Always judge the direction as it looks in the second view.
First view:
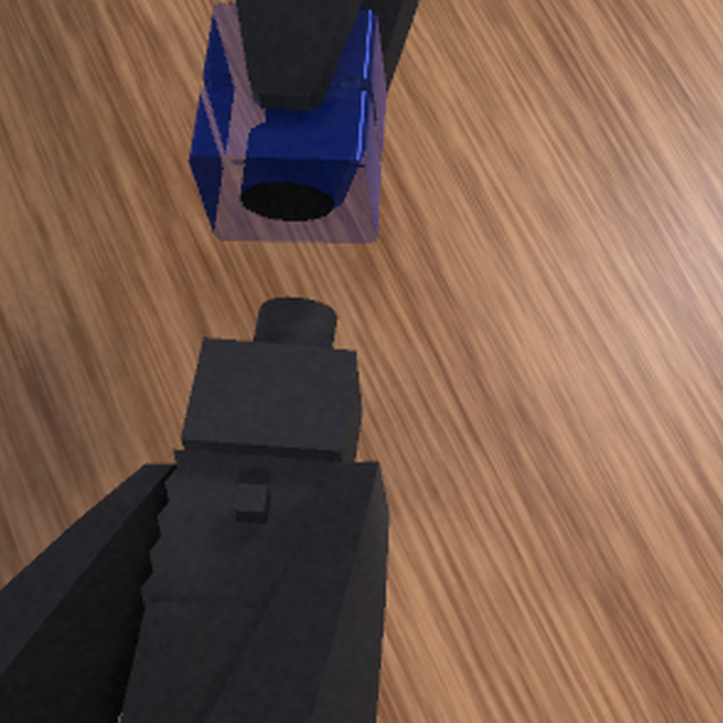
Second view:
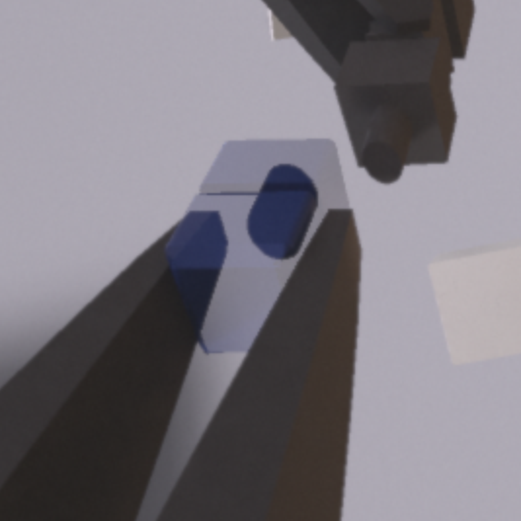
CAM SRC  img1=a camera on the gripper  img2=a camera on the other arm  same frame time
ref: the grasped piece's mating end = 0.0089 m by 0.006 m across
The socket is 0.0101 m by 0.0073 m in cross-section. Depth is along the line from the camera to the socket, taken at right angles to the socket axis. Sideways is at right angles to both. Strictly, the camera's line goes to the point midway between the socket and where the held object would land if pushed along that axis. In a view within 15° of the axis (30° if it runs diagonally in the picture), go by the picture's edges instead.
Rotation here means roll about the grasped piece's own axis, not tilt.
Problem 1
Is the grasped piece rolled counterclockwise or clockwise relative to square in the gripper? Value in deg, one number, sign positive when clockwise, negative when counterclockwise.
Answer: -11
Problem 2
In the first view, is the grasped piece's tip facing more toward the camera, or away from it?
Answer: Away
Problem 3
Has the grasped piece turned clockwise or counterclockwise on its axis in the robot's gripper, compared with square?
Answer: Counterclockwise
